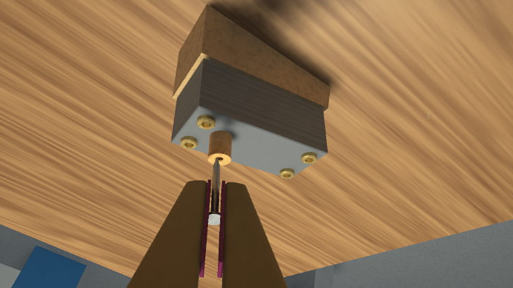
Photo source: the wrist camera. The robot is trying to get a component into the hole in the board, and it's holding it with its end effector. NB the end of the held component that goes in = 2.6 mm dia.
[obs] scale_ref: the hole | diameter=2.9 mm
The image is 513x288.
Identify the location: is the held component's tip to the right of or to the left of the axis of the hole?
left
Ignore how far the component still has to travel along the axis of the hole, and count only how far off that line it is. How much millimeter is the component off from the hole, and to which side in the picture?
0.9 mm to the left
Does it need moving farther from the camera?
Yes.
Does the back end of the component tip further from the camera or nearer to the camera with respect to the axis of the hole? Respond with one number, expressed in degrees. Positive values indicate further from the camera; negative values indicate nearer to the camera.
-15
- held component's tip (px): (216, 158)
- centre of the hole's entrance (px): (219, 159)
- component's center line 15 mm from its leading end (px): (215, 190)
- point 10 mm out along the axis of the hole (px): (218, 183)
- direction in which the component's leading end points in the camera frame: [-0.04, -0.71, 0.71]
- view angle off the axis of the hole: 59°
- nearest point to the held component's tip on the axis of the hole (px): (219, 165)
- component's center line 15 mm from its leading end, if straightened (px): (214, 196)
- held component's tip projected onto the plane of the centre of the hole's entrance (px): (217, 152)
